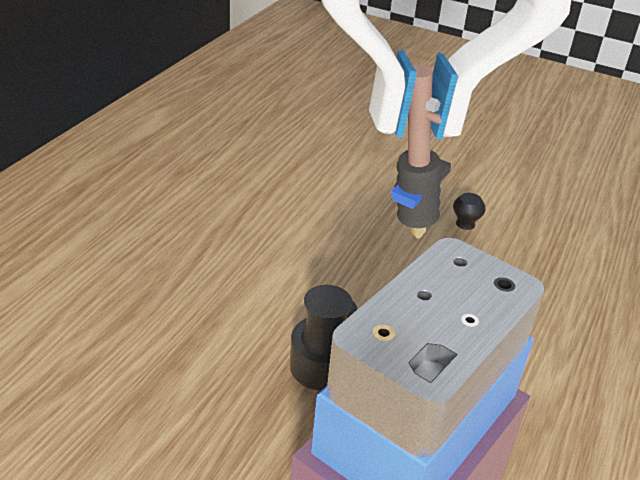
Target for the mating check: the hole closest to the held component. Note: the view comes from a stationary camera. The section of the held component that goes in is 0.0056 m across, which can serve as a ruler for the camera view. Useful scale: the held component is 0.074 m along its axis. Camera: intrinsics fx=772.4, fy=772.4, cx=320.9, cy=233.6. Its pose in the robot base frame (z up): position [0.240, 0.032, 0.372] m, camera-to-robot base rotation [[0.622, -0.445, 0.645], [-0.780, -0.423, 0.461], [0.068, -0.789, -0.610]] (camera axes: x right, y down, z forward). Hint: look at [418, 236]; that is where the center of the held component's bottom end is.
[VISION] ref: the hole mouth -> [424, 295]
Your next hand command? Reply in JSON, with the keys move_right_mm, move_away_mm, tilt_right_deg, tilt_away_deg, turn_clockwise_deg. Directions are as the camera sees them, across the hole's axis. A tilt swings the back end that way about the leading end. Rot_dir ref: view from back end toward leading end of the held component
{"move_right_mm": 6.8, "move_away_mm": -2.6, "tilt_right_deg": 7, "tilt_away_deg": 7, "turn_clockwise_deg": 0}

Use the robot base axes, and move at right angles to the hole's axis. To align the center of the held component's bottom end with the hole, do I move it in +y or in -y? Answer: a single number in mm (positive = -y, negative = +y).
7.2

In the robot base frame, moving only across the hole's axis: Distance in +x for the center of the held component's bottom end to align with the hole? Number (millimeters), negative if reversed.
0.7

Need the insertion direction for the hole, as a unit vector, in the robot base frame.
[0.00, 0.00, -1.00]

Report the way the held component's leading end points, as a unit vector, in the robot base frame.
[0.16, -0.05, -0.99]

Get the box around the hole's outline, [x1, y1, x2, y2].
[416, 290, 431, 300]

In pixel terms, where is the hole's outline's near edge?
[423, 299]

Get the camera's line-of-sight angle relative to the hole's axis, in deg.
49 deg

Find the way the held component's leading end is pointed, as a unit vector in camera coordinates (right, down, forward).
[0.08, 0.73, 0.68]

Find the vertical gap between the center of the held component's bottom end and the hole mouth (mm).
26.9 mm

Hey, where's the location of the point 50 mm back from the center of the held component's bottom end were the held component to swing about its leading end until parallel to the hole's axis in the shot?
[438, 123]

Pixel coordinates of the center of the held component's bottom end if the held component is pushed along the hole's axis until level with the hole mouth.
[408, 287]
